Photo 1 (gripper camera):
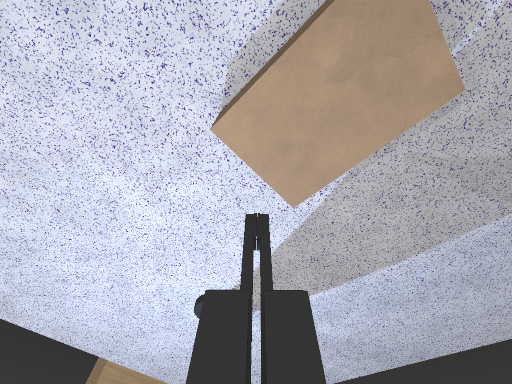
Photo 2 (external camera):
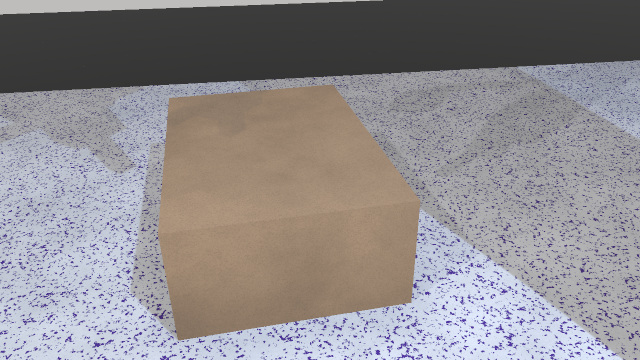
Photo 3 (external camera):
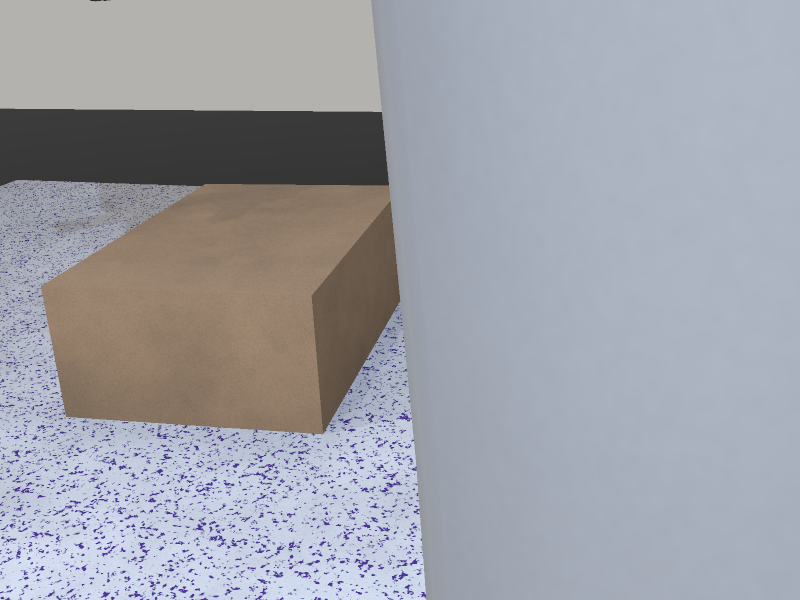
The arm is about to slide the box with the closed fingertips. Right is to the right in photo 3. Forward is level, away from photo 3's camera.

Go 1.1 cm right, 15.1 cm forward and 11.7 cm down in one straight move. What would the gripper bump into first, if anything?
Nothing
